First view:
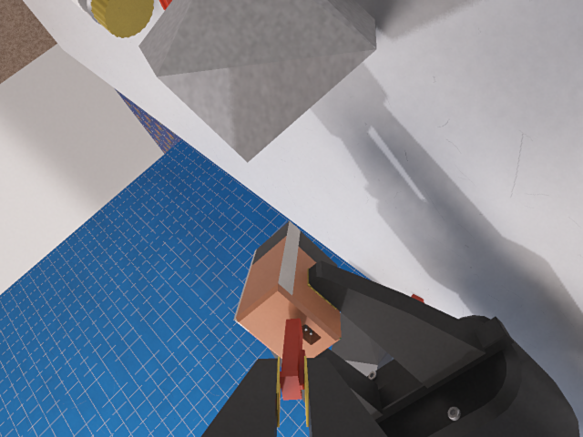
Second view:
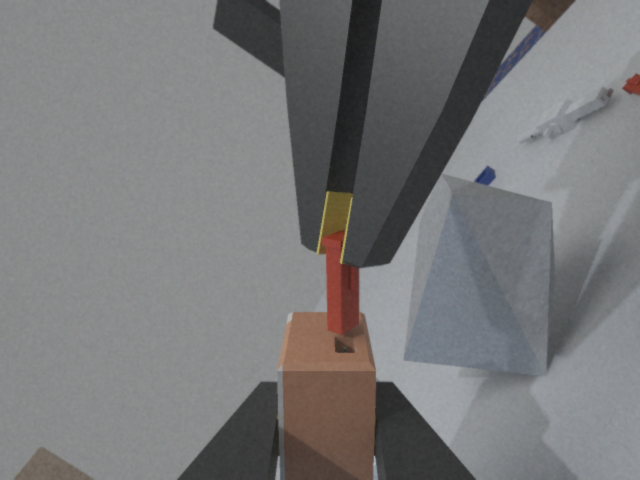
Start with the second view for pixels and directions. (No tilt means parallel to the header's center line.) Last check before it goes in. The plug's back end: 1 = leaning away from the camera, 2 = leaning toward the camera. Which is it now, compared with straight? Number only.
2

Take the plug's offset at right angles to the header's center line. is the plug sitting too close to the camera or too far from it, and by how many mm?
too far from the camera, 6 mm

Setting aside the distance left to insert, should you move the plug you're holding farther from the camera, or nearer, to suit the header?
Nearer

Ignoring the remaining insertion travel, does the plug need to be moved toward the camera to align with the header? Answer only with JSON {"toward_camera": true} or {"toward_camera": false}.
{"toward_camera": true}

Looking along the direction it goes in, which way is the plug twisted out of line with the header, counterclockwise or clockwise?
It's twisted 38° clockwise out of line.

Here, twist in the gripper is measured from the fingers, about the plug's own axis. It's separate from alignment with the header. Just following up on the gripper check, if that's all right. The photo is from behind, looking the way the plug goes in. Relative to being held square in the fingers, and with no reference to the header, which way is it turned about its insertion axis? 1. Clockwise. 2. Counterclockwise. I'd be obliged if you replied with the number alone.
2
